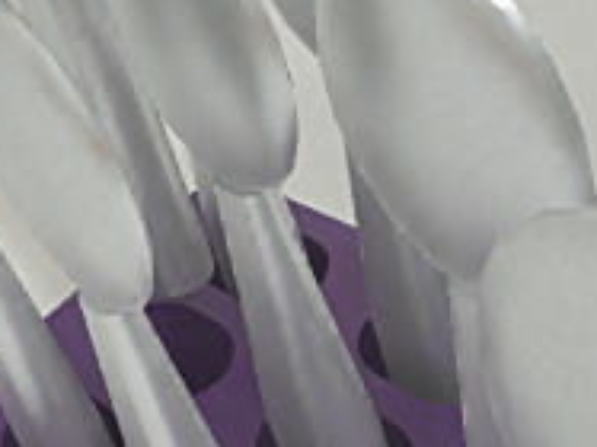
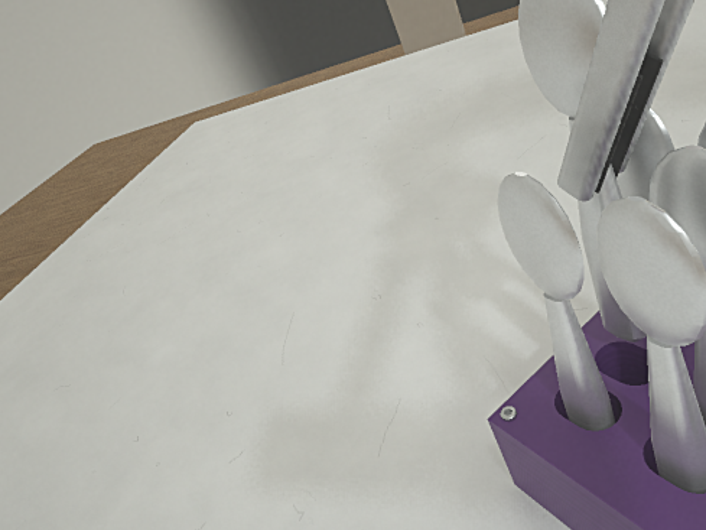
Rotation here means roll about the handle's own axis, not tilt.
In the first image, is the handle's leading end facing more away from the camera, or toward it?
away

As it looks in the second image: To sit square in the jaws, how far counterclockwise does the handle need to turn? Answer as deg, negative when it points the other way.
-7

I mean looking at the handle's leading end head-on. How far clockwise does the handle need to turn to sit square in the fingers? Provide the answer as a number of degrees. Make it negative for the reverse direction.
-7
